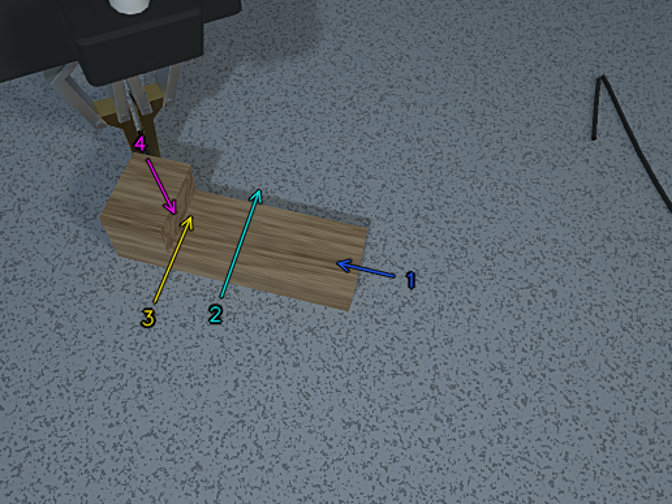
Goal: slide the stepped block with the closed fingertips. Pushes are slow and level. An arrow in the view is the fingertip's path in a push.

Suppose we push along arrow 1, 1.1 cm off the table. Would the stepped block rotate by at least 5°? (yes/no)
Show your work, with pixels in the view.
The push goes from (393, 276) to (338, 263).
In the view, it goes mostly left.
The center of mass is at (220, 233).
The push's line passes through the center of mass.
Pushing left, through the center of mass, slides it with almost no turn.
Answer: no
